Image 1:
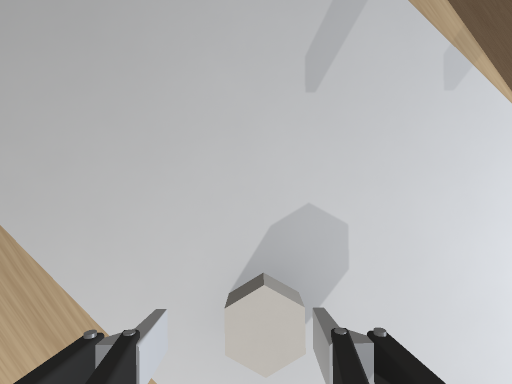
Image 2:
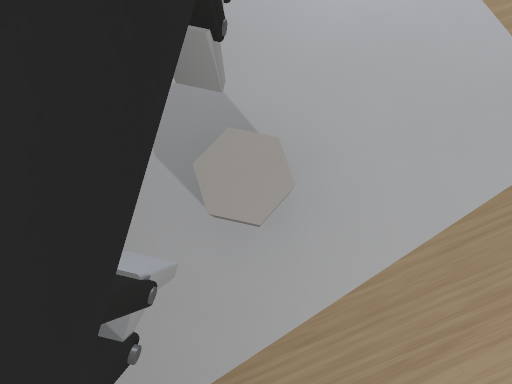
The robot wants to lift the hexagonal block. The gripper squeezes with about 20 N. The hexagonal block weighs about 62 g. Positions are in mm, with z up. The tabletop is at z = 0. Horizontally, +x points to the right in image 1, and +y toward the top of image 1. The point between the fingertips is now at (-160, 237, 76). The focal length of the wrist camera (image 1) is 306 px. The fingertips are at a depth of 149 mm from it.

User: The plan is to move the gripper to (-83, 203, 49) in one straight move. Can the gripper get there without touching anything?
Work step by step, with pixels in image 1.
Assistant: Path of the gripper's tip: (240, 328) to (376, 367)
Height above the table: 76 mm to 49 mm
Nothing is in the way.
Answer: Yes.
